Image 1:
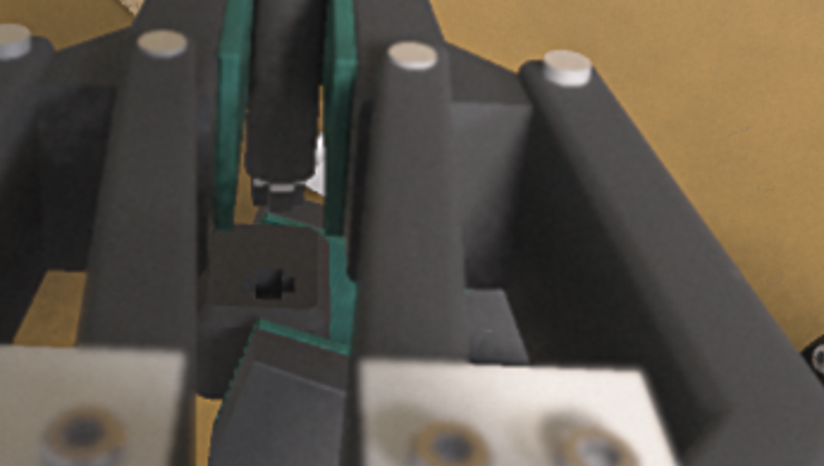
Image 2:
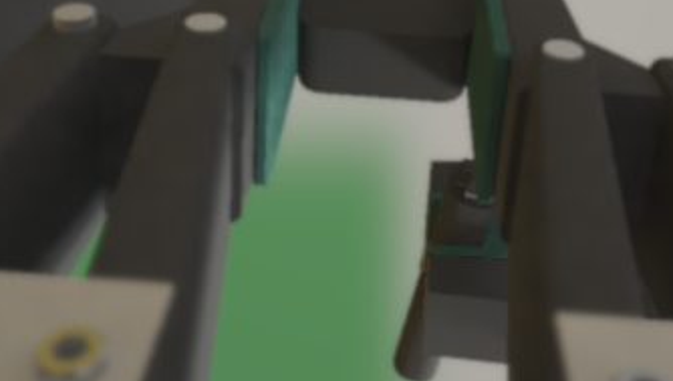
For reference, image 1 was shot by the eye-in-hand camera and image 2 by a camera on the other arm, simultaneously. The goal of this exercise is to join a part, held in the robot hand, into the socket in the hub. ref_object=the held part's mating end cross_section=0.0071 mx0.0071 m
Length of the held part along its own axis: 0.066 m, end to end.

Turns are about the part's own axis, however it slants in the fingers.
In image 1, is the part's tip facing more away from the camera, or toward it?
Away

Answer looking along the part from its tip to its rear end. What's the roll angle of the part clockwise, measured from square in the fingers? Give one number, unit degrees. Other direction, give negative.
10

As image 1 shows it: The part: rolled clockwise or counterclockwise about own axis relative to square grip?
Counterclockwise
